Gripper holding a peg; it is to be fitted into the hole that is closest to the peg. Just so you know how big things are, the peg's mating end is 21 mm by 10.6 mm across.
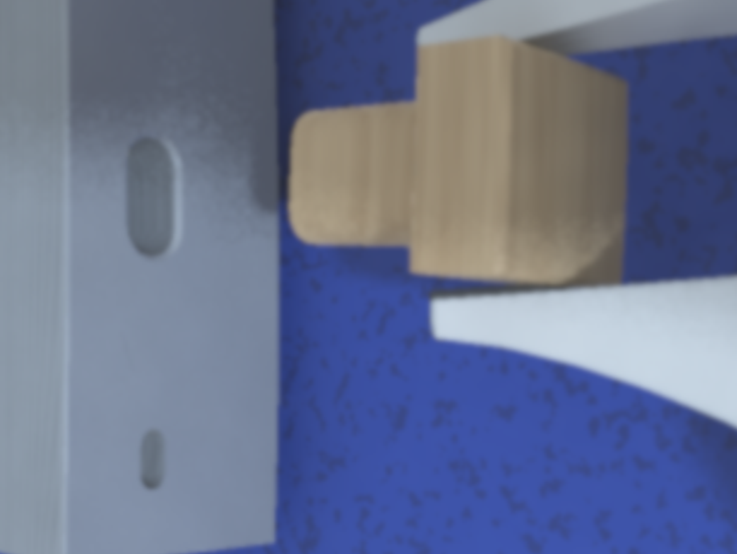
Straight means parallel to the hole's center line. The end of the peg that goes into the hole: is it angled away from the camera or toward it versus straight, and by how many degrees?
Away from the camera, 6°
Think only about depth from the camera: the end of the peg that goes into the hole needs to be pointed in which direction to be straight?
Toward the camera
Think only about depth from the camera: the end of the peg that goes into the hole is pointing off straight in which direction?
Away from the camera
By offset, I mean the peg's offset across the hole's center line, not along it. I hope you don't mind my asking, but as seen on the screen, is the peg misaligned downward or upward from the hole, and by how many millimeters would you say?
Downward, 0.8 mm
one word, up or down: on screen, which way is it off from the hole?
down
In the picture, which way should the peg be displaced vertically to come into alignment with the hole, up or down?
Up
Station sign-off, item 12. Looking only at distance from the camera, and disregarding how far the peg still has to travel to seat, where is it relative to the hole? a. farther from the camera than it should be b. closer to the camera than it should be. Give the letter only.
a
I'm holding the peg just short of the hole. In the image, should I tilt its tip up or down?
Down
